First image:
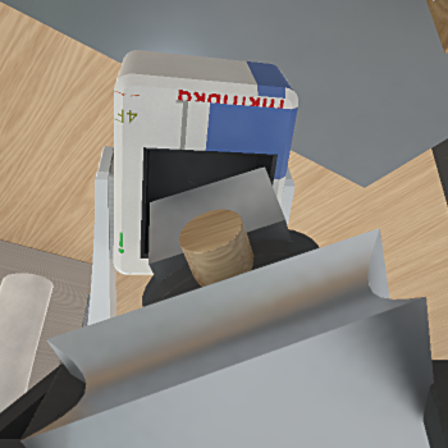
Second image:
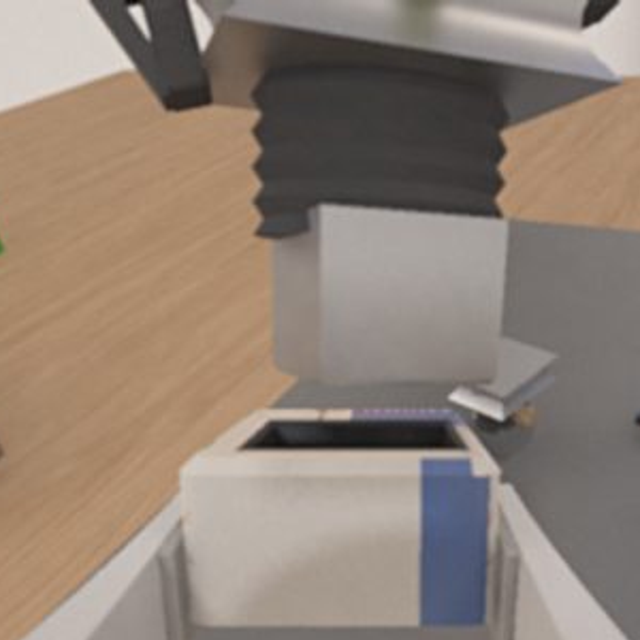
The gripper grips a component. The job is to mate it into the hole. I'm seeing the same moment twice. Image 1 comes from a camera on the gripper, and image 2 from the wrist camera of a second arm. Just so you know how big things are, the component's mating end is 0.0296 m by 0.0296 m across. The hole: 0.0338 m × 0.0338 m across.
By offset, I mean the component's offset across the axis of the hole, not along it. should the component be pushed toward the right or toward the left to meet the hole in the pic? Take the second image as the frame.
toward the left

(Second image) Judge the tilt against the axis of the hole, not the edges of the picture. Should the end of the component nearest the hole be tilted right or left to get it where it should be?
right

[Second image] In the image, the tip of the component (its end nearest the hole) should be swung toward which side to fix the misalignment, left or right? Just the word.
right

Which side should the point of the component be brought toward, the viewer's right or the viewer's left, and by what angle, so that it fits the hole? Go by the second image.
The viewer's right, 2°
